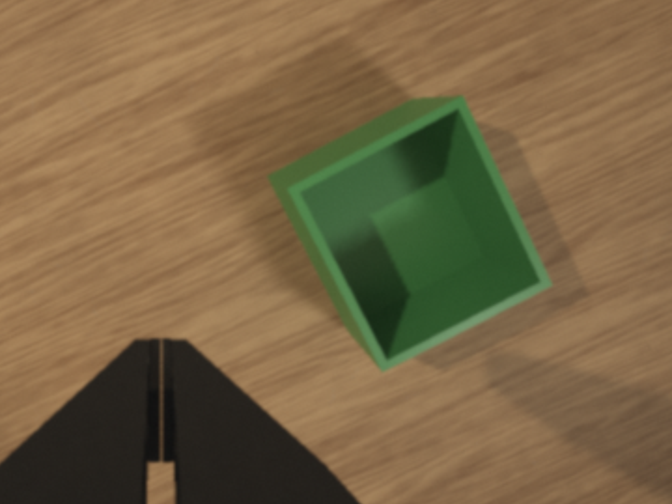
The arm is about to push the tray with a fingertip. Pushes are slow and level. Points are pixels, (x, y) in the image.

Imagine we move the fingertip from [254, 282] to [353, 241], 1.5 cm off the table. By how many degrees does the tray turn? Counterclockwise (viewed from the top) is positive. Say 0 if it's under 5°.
0
